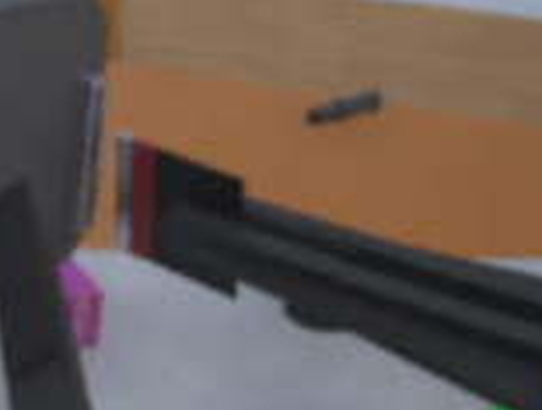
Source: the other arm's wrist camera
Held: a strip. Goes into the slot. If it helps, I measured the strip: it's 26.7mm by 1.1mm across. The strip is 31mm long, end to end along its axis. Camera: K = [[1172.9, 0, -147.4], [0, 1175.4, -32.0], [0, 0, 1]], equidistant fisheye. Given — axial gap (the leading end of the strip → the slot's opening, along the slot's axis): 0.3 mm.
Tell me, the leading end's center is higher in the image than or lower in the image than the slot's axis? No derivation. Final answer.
lower
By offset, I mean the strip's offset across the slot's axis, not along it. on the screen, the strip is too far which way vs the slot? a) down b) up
a
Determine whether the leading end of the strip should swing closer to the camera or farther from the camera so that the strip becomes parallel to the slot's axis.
closer
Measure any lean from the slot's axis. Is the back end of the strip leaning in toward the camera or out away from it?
toward
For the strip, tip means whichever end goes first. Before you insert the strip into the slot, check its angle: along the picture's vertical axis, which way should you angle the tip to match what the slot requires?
Down
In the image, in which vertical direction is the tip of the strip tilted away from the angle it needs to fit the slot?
Up
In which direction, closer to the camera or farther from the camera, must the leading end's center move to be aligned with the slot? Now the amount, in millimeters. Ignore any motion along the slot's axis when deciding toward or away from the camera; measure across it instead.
closer, 11.9 mm
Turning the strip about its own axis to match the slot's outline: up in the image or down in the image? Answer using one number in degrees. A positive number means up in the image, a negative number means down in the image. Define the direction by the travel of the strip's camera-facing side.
9
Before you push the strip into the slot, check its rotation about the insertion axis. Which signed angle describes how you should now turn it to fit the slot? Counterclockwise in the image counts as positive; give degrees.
-9°
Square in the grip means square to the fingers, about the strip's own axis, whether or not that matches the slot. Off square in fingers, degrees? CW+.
+9°
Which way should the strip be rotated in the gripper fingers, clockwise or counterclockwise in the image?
Counterclockwise
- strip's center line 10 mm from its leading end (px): (154, 206)
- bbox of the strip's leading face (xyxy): [113, 131, 118, 246]
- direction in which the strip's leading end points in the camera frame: [-0.61, -0.19, 0.77]
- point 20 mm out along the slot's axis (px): (183, 182)
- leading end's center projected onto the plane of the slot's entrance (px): (115, 190)
